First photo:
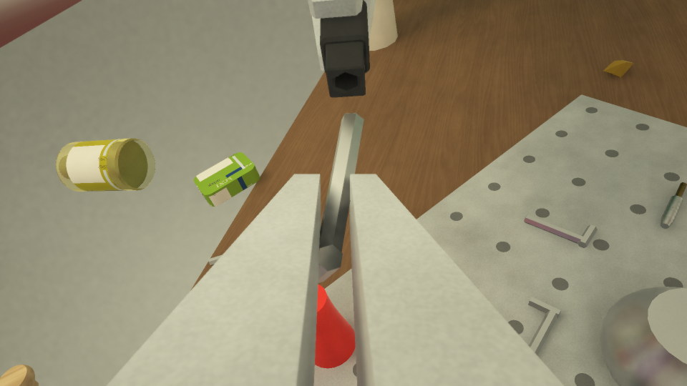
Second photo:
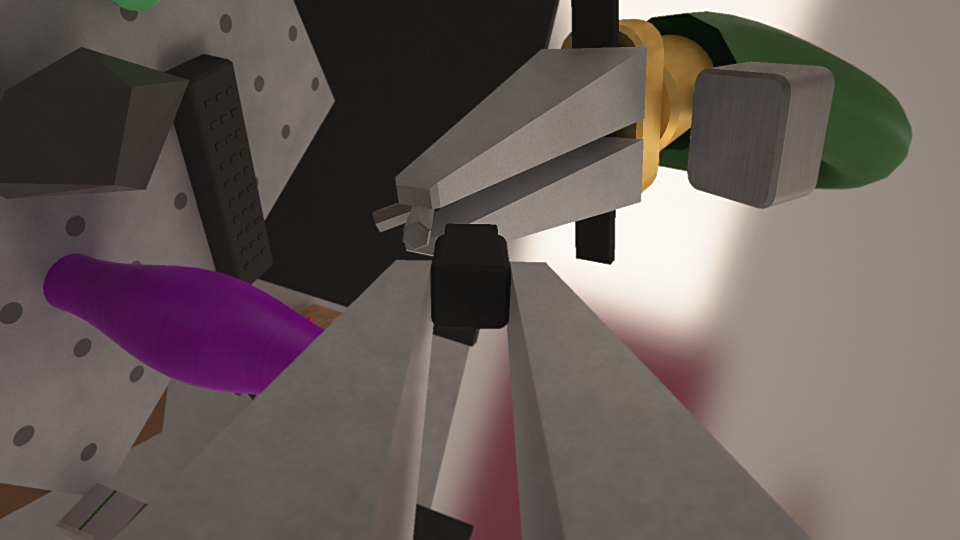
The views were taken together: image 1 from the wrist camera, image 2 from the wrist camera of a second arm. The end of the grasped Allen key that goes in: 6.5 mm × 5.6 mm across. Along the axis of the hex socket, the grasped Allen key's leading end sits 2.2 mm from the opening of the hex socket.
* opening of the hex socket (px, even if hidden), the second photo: [471, 244]
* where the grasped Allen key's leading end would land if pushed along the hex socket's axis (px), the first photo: [352, 112]
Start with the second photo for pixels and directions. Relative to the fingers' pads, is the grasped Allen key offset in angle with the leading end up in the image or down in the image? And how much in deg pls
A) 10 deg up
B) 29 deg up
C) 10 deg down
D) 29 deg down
A
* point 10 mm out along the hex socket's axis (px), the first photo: [346, 114]
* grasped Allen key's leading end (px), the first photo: [352, 118]
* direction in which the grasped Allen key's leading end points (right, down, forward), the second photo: [0.05, 0.28, -0.96]
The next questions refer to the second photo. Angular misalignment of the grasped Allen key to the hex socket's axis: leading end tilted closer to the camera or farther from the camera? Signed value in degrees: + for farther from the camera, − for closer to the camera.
-10
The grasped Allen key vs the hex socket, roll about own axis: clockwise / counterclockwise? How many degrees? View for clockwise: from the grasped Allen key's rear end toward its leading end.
clockwise, 21 deg
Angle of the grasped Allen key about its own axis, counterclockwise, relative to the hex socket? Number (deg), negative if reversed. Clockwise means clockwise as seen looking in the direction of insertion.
-21
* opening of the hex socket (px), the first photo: [346, 83]
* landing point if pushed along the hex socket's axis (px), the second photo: [415, 240]
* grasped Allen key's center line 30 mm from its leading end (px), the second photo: [423, 211]
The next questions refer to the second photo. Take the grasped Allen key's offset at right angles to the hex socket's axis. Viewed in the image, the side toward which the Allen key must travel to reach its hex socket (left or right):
Right
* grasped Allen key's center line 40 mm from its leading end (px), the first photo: [328, 255]
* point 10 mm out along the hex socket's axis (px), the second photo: [471, 227]
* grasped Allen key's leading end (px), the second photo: [416, 236]
